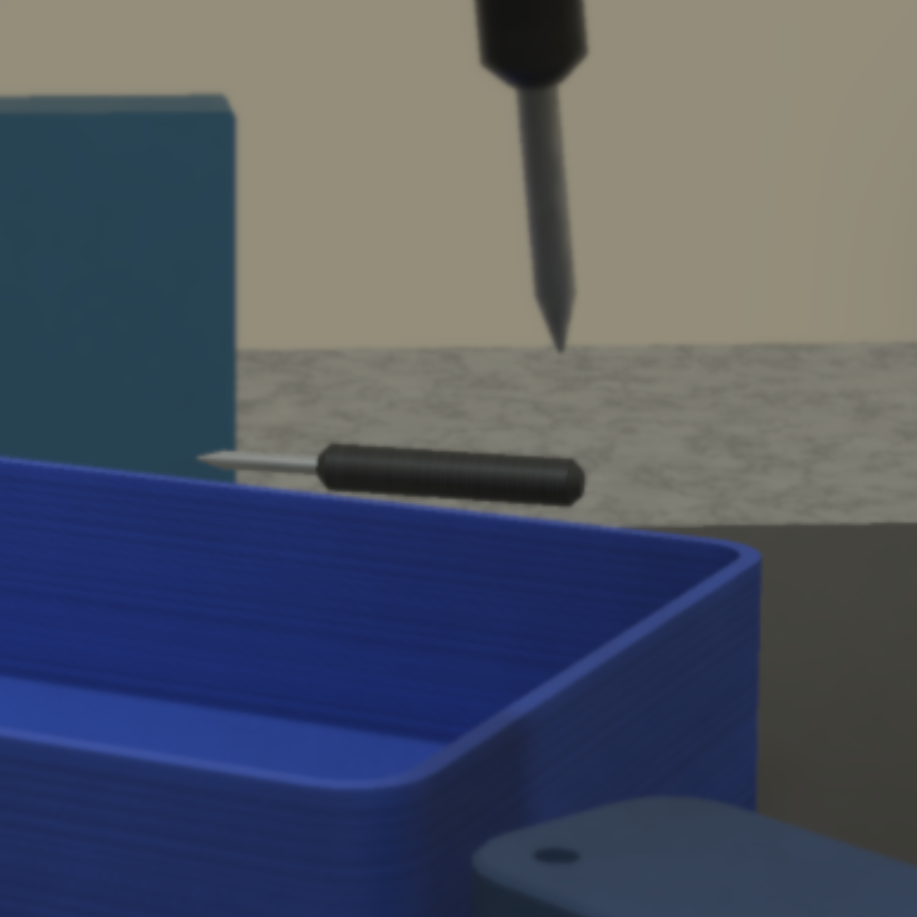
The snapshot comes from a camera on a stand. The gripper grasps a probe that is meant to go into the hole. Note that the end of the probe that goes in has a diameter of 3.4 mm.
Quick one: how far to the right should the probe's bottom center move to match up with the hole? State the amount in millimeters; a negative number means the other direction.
0.2

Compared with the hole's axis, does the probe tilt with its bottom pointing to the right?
yes

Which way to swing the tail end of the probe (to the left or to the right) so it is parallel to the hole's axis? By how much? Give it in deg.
right, 5 degrees

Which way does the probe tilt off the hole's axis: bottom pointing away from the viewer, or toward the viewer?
away

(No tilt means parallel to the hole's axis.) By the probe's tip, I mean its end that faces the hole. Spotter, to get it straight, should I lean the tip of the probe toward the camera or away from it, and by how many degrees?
Toward the camera, 11°

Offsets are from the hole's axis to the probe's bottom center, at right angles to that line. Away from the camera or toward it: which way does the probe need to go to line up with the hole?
away
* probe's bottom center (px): (560,351)
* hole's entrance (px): (556,856)
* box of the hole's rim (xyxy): [532, 848, 580, 864]
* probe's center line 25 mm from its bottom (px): (534,61)
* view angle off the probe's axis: 69 degrees
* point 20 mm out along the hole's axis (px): (559,628)
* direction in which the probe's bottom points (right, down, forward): [0.12, 0.94, 0.32]
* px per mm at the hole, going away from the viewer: 3.9
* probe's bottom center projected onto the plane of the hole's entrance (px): (554,867)
